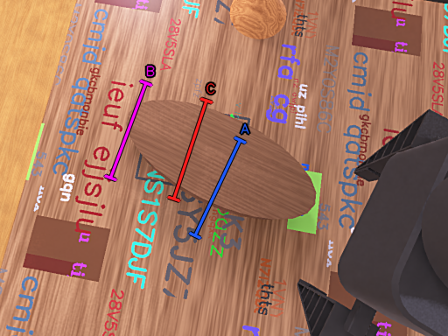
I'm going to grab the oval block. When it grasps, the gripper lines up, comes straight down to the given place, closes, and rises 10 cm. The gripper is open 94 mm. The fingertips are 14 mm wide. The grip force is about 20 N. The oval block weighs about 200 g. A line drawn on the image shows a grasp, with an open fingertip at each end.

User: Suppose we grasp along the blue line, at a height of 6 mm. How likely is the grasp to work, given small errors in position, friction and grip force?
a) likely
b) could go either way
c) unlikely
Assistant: c
